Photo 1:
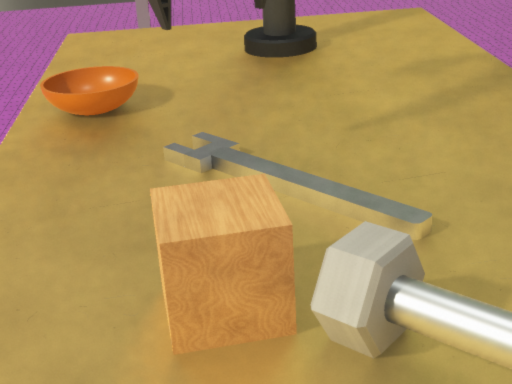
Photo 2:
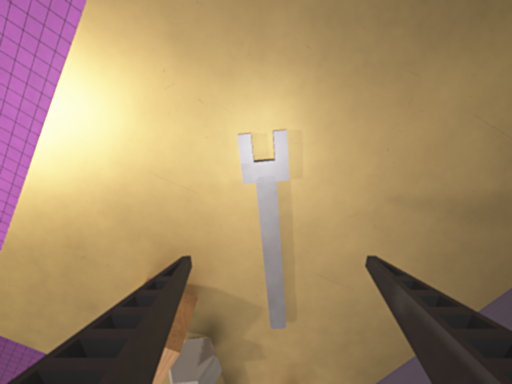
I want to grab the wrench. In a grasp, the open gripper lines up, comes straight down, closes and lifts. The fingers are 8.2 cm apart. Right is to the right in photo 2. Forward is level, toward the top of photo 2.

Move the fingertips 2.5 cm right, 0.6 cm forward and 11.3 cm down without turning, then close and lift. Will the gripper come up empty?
Yes.

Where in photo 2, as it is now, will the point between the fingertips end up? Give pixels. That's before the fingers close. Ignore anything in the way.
(293, 179)

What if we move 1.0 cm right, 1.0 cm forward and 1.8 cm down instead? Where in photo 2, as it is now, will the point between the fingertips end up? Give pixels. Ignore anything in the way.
(294, 223)

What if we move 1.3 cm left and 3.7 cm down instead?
(252, 223)
